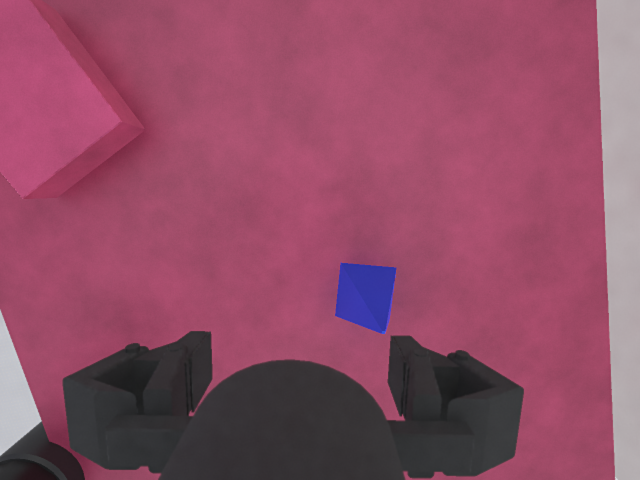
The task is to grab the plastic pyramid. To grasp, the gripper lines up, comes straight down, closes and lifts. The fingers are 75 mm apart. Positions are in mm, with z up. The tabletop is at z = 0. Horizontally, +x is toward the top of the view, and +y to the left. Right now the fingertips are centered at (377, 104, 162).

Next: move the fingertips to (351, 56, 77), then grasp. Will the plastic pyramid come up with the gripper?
Yes.
